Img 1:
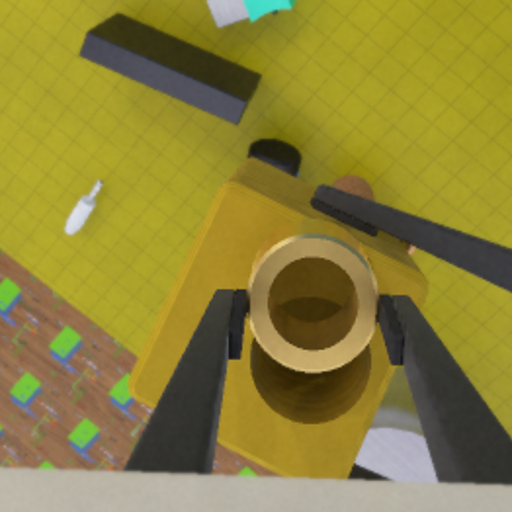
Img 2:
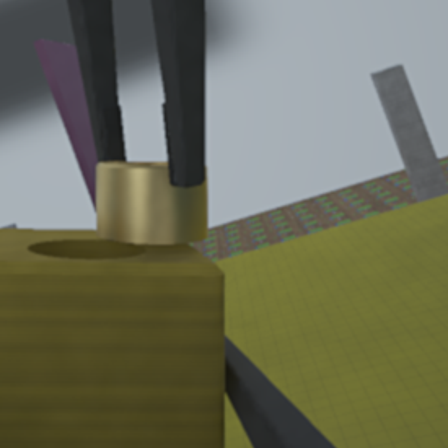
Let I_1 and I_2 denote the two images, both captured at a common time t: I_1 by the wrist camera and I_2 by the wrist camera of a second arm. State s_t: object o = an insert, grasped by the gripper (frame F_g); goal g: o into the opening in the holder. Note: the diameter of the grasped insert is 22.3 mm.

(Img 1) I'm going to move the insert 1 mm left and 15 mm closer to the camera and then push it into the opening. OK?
No. That move goes the wrong way. Shift the insert 1 mm left and 15 mm farther from the camera. Then push it straight in.
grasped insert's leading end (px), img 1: (311, 280)
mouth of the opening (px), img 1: (310, 359)
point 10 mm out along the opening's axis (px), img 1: (311, 381)
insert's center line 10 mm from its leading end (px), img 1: (312, 295)
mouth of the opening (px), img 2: (86, 248)
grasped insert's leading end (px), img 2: (151, 234)
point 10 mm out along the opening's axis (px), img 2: (87, 195)
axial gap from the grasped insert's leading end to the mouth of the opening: 2 mm
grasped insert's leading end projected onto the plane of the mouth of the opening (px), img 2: (151, 244)
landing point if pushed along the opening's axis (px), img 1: (311, 277)
